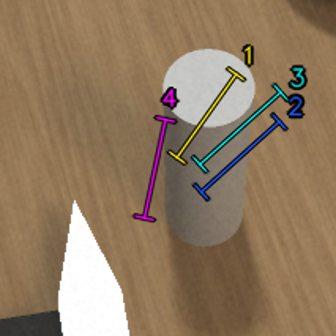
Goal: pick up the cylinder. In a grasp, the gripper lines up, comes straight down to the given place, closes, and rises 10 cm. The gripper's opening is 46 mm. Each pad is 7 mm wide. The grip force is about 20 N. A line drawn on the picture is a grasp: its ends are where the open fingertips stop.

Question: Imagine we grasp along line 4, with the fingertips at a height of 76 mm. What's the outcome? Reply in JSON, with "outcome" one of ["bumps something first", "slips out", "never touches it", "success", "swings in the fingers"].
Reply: {"outcome": "bumps something first"}
